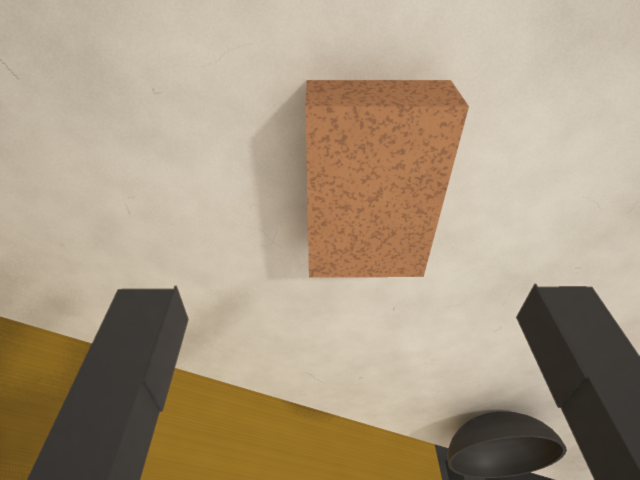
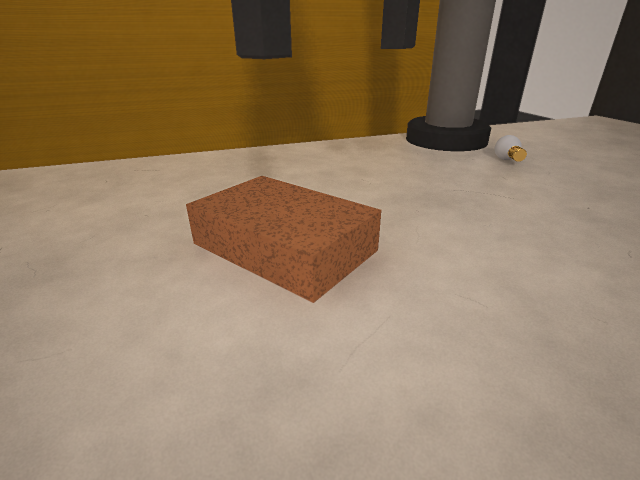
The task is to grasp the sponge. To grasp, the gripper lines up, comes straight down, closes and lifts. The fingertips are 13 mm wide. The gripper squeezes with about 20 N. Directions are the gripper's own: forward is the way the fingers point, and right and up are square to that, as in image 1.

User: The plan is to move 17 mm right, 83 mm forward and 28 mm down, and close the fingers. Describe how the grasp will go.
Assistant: It's held firmly, and lifts cleanly.
